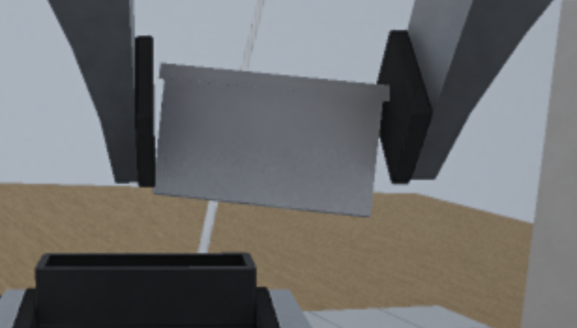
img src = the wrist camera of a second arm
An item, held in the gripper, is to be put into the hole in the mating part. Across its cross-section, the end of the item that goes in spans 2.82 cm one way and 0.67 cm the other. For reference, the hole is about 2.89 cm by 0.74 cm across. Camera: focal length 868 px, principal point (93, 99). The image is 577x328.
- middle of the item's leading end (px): (257, 203)
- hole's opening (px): (145, 260)
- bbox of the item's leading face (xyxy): [152, 189, 370, 218]
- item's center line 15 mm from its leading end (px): (269, 91)
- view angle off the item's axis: 83.6°
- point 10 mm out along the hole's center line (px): (143, 192)
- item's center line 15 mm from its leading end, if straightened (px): (256, 91)
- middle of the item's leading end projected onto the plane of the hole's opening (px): (258, 276)
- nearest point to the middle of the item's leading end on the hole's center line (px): (143, 193)
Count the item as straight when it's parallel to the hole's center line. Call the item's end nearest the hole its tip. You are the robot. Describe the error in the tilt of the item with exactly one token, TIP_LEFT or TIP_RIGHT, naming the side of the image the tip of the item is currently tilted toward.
TIP_LEFT
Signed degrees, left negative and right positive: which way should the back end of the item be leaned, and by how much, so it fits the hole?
-6.7°
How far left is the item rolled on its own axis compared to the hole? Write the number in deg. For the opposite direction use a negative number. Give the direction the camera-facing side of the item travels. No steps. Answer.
-0.3
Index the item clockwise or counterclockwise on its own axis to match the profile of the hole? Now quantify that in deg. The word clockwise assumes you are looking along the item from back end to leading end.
clockwise, 0.3°
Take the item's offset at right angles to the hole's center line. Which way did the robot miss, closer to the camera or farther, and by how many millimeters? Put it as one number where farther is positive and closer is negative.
-8.5 mm
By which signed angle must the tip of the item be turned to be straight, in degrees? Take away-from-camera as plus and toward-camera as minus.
+2.9°
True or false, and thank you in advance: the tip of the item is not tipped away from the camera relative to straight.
True
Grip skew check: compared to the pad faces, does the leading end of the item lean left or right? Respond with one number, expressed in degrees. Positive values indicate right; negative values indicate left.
-6.9
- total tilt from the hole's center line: 7.3°
